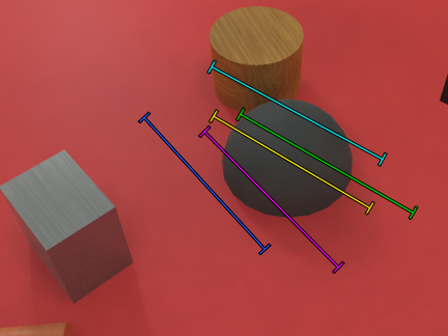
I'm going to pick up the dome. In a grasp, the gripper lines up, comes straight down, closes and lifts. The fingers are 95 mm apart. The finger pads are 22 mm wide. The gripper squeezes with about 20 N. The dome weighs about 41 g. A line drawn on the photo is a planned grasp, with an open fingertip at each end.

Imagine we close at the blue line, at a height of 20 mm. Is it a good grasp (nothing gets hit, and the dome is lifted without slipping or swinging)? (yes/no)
no
